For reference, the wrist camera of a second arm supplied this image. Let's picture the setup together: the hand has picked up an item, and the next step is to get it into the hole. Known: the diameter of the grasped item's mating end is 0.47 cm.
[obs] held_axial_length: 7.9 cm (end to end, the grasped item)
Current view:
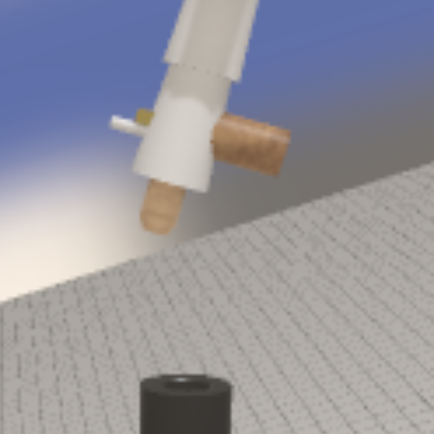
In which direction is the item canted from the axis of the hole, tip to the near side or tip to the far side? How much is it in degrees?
near side, 3°

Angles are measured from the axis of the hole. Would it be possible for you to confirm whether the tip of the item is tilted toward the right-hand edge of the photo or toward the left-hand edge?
It is tilted toward the left-hand edge.

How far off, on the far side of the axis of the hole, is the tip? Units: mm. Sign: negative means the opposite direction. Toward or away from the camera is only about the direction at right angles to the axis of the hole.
35.7

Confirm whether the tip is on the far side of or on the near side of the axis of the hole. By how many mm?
far side, 35.7 mm

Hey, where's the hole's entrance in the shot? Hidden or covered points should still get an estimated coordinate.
[186, 384]

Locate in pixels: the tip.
[154, 231]

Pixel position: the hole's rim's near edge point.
[186, 390]

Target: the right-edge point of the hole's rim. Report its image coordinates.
[211, 385]

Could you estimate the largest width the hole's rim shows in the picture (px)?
50 px

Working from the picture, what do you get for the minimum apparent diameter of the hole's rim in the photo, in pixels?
12 px

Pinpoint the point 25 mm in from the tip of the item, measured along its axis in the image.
[213, 28]

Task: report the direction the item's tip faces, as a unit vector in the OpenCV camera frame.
[-0.27, 0.93, 0.25]

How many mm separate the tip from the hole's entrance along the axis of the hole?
10.6 mm

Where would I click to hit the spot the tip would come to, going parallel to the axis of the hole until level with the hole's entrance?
[152, 315]
